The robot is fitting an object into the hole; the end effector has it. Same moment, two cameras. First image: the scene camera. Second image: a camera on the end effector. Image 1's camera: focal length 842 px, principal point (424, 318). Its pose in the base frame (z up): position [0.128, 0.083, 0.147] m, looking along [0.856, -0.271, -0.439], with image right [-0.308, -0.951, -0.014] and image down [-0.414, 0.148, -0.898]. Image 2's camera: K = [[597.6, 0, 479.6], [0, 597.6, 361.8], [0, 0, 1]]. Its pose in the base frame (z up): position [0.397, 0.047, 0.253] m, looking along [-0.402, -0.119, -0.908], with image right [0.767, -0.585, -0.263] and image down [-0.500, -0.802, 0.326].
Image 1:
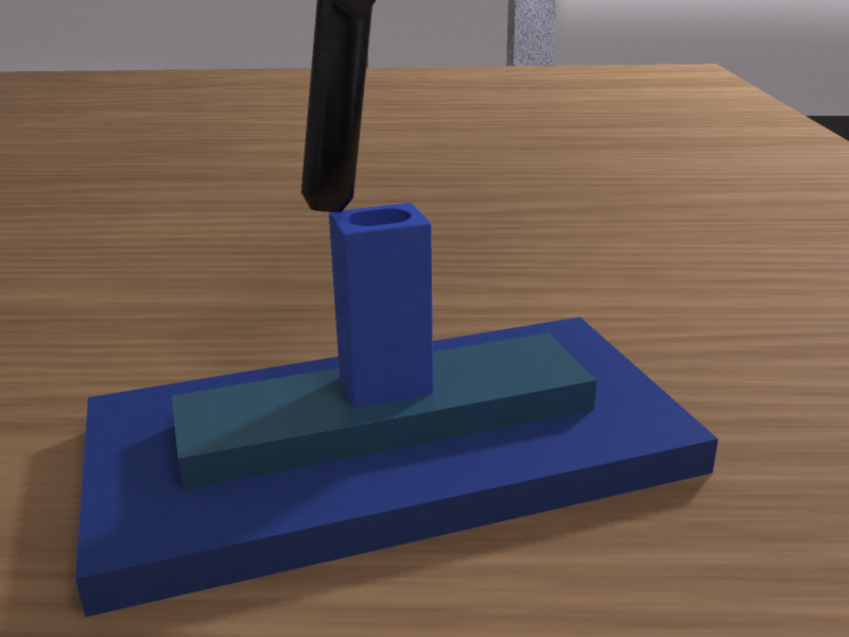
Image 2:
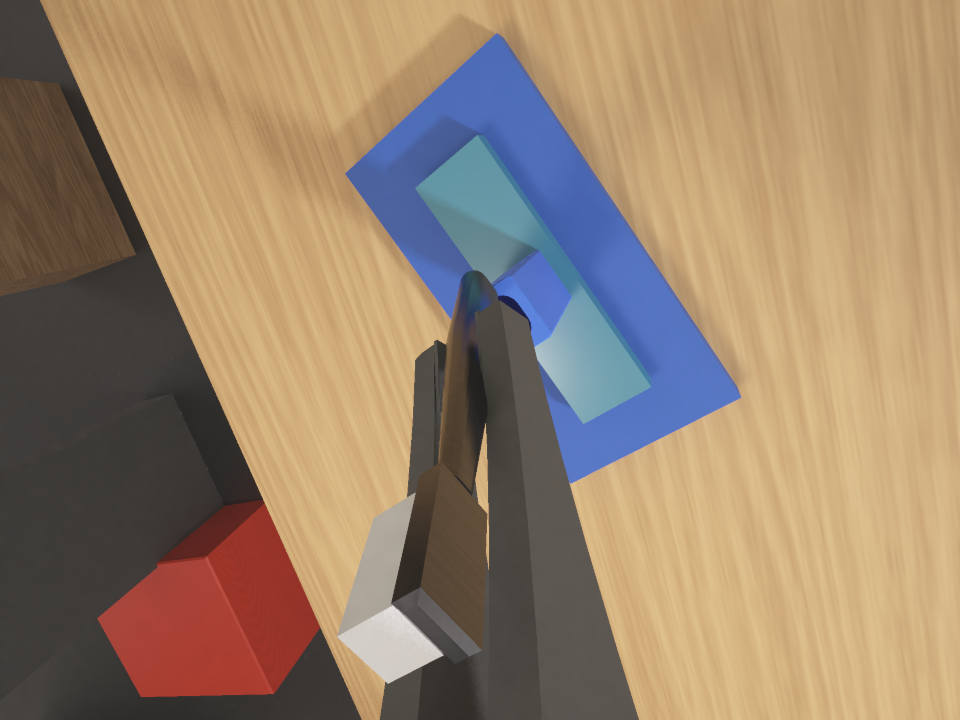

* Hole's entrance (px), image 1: (379, 217)
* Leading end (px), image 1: (326, 210)
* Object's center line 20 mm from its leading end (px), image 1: (333, 131)
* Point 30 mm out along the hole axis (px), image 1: (374, 102)
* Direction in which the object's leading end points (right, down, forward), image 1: [-0.12, 0.96, 0.25]
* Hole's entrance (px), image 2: (508, 320)
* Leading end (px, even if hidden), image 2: (479, 286)
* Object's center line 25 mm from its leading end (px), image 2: (476, 312)
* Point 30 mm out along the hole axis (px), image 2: (483, 349)
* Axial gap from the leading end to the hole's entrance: 3.5 mm
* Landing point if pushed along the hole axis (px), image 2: (482, 284)
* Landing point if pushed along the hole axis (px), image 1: (326, 223)

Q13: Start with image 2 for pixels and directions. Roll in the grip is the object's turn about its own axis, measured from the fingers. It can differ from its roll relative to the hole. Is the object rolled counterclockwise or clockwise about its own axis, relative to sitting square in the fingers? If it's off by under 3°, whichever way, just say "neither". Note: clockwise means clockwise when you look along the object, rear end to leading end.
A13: Clockwise

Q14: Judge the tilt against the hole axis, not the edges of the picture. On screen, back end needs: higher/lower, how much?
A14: Higher, 4°

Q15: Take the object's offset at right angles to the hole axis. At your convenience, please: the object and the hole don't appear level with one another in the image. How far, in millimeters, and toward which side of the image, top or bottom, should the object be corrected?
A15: Toward the bottom, 11.2 mm

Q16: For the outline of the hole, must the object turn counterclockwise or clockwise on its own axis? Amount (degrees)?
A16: 2° counterclockwise

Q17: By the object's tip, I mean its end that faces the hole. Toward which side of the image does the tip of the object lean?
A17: Left
